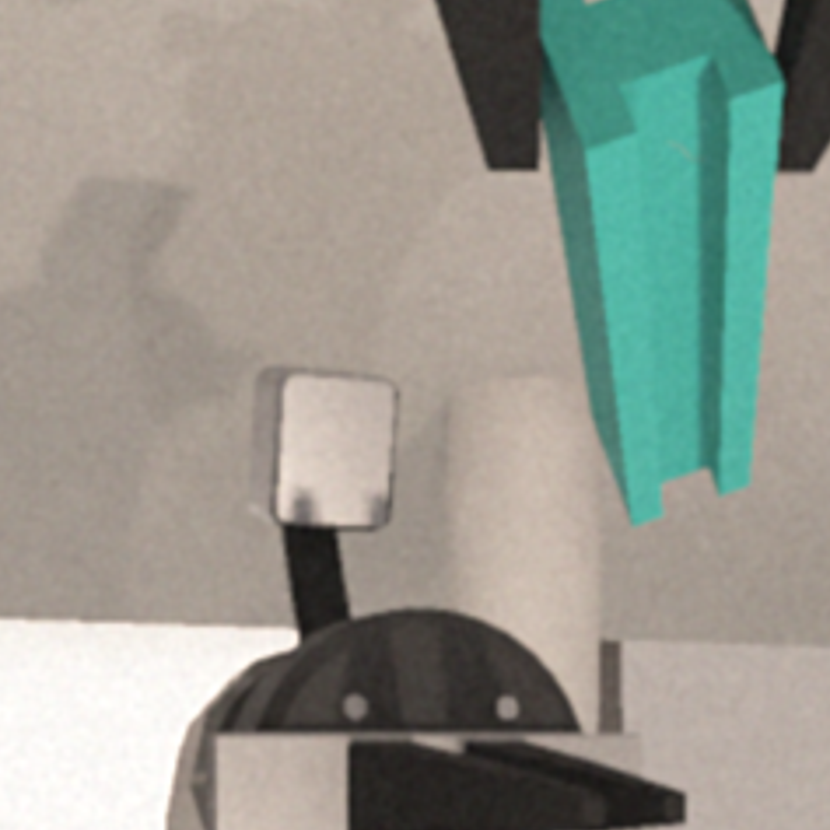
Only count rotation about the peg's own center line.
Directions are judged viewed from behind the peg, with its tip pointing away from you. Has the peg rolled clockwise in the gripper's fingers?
no

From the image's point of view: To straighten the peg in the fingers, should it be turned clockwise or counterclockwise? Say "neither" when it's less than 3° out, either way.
clockwise

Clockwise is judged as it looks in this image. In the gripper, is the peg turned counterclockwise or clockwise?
counterclockwise
